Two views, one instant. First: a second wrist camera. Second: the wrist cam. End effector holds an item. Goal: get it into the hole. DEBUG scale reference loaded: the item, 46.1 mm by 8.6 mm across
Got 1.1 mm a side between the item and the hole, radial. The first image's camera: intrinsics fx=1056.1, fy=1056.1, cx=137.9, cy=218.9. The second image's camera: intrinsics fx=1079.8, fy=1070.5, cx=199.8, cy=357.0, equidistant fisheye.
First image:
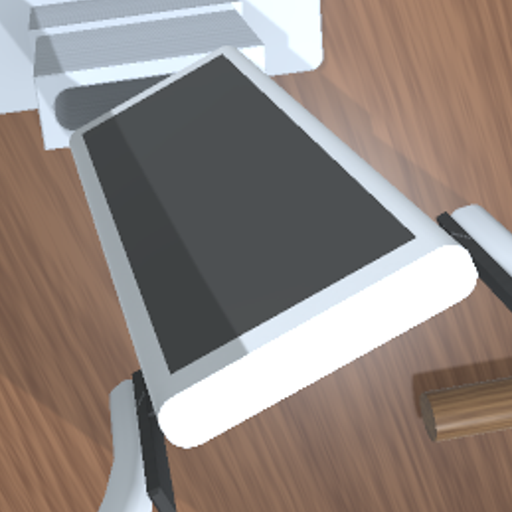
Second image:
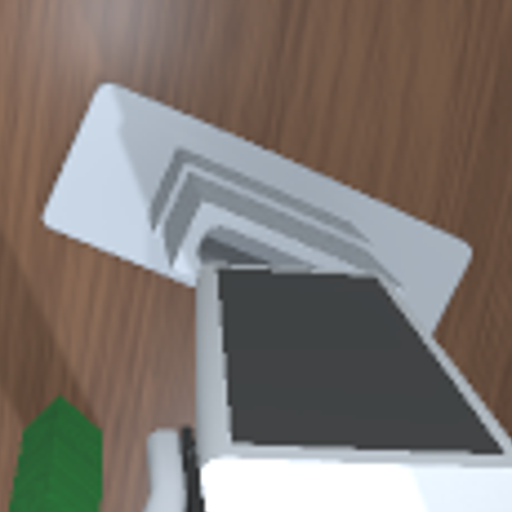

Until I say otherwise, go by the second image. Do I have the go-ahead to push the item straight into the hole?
Not yet. Swing the item's tail end 4° to the right and 2° toward the bottom of the picture, pivoting on its tip. Roll it 21° clockwise, as seen from its tail end. Then slide it straight in.
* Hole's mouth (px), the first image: (153, 98)
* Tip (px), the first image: (156, 103)
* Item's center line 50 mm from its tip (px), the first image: (200, 170)
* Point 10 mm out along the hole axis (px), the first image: (157, 110)
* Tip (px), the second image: (293, 284)
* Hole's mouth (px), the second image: (291, 280)
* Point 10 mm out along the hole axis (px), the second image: (298, 290)
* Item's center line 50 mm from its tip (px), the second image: (315, 341)
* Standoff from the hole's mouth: 5 mm
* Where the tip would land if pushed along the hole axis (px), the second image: (290, 279)
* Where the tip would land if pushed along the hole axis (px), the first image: (154, 98)

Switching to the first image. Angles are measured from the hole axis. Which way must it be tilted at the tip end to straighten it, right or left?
right

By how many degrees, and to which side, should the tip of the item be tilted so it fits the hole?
5° to the right
